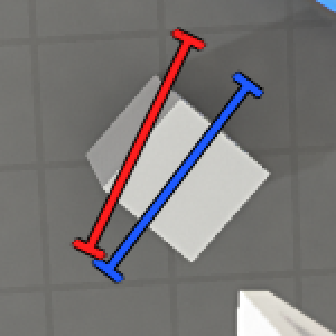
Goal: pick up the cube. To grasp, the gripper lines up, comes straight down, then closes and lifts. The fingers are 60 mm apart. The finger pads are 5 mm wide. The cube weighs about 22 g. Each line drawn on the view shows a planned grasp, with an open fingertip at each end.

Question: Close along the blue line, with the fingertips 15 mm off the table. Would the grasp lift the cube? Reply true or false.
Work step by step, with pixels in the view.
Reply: Open fingertips: (108, 270) and (248, 84)
Way in: clear.
The fingers overlap it by 14 mm from their tips.
Width at the pads: 28 mm
Once gripped, the pads press on it head-on.
Weight: about 22 g
Center of mass: (172, 163), 3 mm horizontally from the middle of where it's gripped
The pads can hold that.
Answer: true
